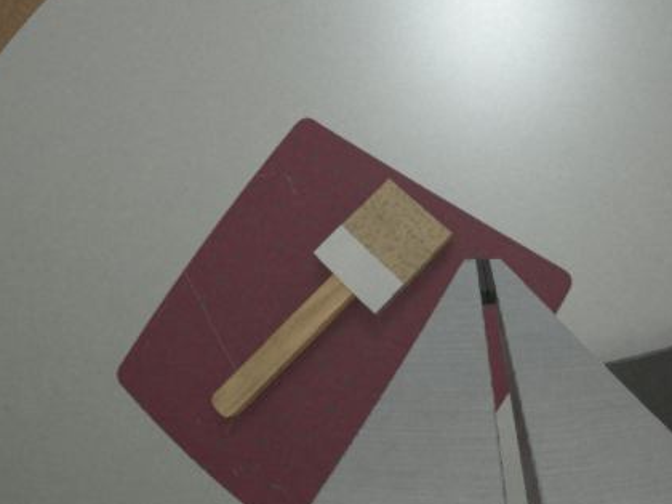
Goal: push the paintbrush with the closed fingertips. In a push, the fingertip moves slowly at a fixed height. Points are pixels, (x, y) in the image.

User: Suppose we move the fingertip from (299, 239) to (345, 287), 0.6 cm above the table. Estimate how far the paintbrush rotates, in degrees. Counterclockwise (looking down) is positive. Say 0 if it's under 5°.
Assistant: 0
